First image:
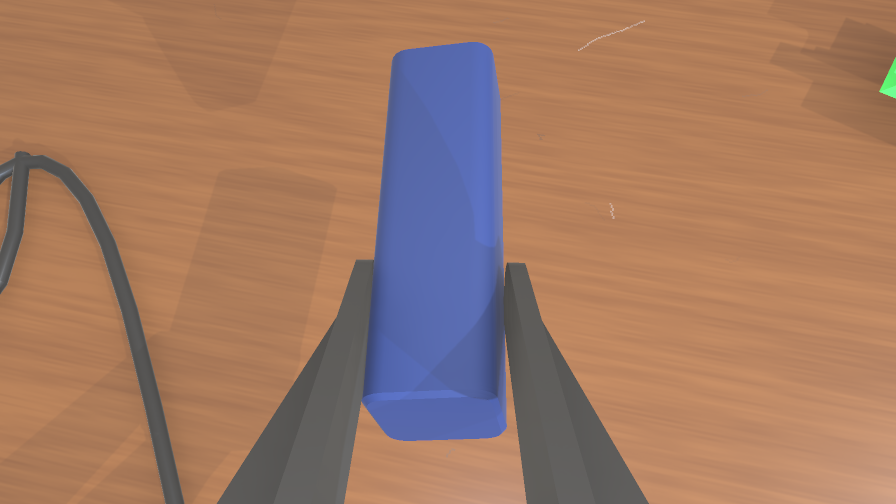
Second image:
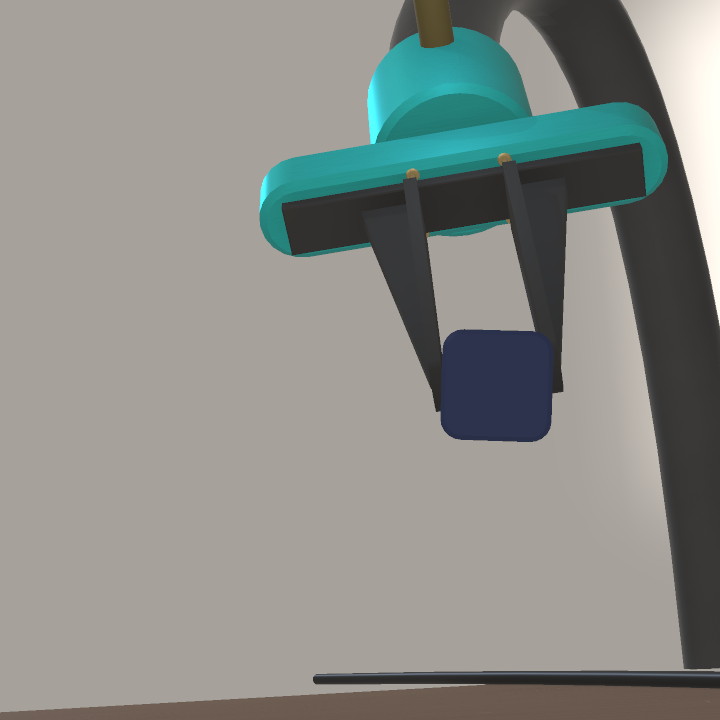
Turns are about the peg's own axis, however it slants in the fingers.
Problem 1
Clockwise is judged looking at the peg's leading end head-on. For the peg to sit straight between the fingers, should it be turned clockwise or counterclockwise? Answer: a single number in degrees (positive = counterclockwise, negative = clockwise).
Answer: +11

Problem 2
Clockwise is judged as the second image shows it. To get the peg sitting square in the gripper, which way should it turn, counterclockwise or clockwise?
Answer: counterclockwise

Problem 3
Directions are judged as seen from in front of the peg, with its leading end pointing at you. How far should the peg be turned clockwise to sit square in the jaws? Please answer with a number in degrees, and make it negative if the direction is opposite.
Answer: -11

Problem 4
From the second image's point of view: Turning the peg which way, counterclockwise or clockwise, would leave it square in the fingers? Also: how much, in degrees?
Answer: counterclockwise, 11°
